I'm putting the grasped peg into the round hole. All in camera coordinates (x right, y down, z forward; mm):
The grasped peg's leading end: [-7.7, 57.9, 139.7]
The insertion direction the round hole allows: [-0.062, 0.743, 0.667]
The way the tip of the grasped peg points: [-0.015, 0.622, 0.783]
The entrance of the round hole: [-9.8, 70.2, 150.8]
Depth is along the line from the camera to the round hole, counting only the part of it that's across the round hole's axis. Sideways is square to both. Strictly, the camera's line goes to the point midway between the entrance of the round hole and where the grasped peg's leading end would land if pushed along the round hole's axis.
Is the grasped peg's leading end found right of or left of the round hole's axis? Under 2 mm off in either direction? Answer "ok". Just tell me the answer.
ok
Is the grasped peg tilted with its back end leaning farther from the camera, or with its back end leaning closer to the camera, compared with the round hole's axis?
Closer
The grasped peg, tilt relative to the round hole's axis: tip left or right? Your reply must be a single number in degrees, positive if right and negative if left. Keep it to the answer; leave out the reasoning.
+2.7
